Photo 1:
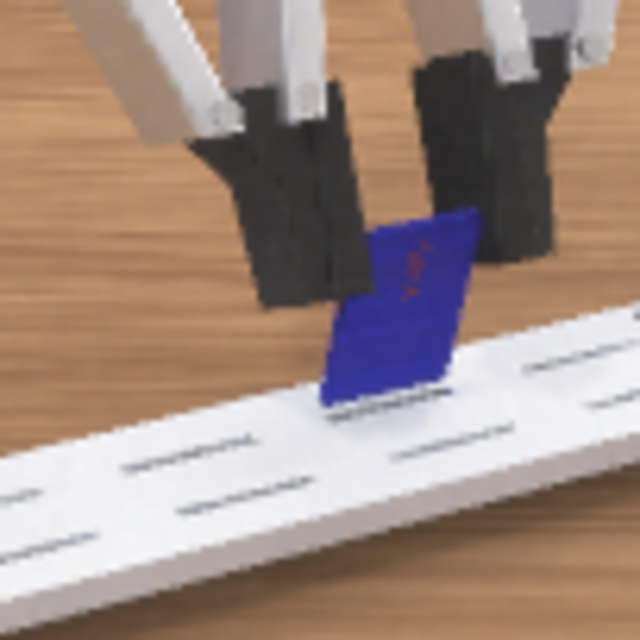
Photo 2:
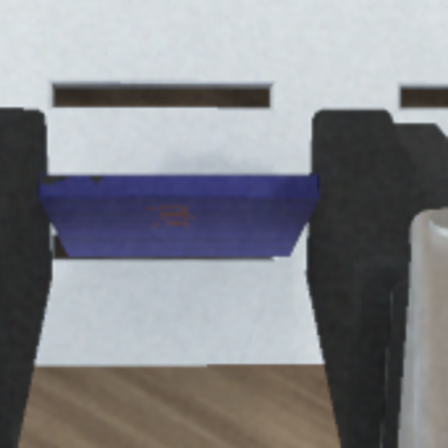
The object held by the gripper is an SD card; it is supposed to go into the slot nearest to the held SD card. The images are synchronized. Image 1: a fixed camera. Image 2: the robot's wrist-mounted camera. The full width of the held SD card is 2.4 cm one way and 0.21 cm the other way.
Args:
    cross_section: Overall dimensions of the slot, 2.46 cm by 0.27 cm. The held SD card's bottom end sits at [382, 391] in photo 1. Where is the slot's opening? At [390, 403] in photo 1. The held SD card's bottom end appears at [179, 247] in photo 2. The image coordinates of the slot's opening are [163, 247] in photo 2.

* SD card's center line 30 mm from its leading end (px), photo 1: [415, 233]
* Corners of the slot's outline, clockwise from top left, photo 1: [323, 415], [447, 385], [457, 391], [332, 422]
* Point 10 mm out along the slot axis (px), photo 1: [393, 347]
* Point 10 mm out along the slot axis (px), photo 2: [163, 249]
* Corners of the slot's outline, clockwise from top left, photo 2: [51, 234], [274, 235], [274, 259], [51, 259]
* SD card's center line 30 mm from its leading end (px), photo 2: [179, 190]
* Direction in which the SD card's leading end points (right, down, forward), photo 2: [-0.03, 0.18, 0.98]
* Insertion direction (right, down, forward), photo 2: [-0.05, -0.01, 1.00]
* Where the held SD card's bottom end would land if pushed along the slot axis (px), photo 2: [179, 246]
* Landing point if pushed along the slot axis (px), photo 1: [381, 405]

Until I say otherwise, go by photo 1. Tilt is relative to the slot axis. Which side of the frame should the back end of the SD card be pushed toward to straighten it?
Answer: Left

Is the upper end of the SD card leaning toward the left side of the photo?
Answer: No

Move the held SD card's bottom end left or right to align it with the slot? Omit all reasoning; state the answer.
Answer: Right

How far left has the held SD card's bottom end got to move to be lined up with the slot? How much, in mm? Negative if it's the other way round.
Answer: -1.4

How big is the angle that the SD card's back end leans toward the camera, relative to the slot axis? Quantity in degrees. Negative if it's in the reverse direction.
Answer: 8

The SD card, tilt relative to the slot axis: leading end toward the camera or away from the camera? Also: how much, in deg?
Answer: Away, 8°

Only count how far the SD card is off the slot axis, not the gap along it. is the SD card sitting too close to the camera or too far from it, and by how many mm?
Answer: too close to the camera, 1.1 mm

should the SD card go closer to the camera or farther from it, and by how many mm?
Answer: farther from the camera, 1.1 mm

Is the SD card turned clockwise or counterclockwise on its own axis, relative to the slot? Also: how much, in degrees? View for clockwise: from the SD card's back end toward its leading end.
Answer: 0°
